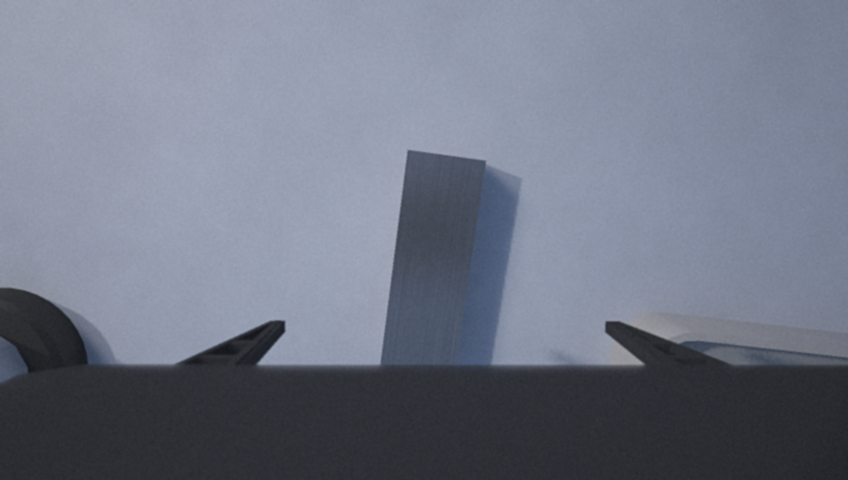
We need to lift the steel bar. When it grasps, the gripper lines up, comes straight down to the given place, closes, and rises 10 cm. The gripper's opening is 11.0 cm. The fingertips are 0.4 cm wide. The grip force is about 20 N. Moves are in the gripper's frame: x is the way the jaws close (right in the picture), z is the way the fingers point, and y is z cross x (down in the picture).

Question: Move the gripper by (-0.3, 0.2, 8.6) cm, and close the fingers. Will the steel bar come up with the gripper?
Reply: No.
